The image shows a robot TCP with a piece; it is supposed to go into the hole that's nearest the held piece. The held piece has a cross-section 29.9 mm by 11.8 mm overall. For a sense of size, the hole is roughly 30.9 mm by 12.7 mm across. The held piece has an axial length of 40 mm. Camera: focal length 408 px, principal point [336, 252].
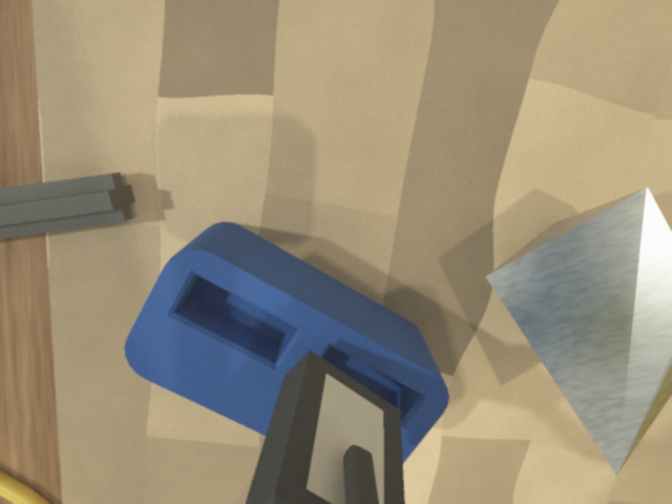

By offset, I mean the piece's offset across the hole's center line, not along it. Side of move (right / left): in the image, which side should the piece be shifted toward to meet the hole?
Right
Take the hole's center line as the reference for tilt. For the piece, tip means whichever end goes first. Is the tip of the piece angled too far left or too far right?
Too far right
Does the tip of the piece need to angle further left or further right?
Further left
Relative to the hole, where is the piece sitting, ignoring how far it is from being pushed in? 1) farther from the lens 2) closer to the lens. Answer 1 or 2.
2
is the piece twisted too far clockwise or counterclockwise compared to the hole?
clockwise
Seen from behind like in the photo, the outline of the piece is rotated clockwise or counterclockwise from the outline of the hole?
clockwise
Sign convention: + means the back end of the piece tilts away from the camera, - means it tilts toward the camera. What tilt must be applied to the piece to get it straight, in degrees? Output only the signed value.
-8
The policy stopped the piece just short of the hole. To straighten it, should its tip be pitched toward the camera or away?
Its tip should be pitched away from the camera.
